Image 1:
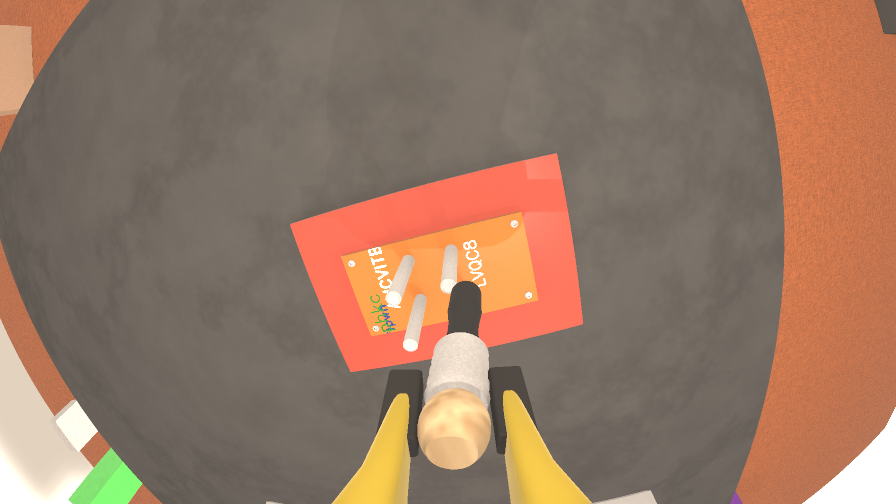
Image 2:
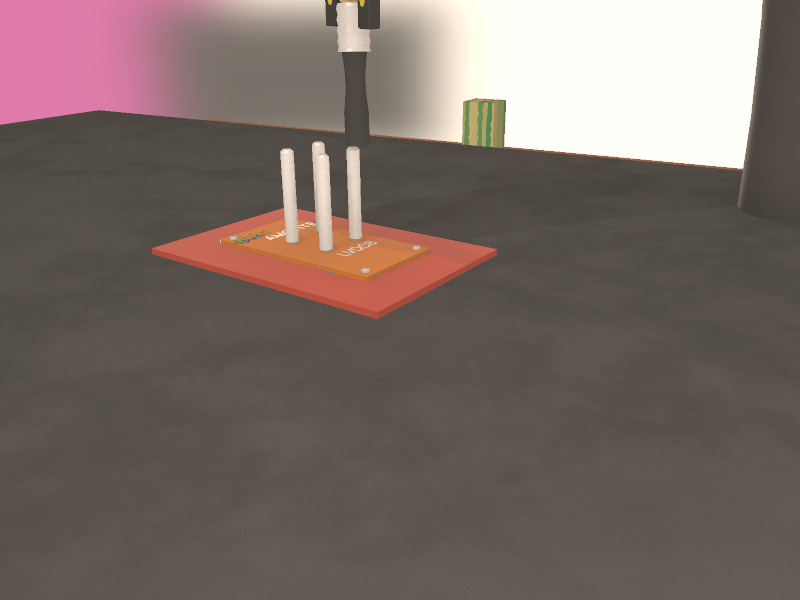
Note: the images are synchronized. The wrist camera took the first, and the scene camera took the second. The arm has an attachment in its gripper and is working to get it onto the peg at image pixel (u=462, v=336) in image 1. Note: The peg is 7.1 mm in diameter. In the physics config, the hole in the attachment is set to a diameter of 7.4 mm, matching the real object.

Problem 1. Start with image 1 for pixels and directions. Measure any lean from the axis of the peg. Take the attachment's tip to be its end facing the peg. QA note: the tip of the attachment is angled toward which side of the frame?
Right
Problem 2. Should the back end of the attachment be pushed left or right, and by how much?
Right, 3°
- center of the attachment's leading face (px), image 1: [466, 294]
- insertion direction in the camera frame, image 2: [0.01, 0.93, 0.38]
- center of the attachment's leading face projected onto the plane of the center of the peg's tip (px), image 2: [357, 149]
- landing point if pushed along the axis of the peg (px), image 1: [466, 292]
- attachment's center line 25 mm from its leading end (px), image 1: [463, 322]
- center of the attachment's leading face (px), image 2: [357, 145]
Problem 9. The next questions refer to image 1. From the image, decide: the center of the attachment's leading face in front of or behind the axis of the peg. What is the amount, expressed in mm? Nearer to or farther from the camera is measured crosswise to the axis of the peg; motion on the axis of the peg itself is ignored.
22.2 mm in front
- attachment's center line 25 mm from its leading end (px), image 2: [355, 96]
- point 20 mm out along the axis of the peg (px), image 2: [320, 114]
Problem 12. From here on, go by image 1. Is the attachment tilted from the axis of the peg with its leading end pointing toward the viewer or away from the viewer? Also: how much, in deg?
2° away
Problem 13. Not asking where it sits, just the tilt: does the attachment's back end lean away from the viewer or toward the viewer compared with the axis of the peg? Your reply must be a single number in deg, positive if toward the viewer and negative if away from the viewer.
2
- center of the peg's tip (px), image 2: [322, 154]
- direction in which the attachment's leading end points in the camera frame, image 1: [0.08, -0.29, 0.95]
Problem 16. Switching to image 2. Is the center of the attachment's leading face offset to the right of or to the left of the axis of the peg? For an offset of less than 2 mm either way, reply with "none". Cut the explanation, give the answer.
right
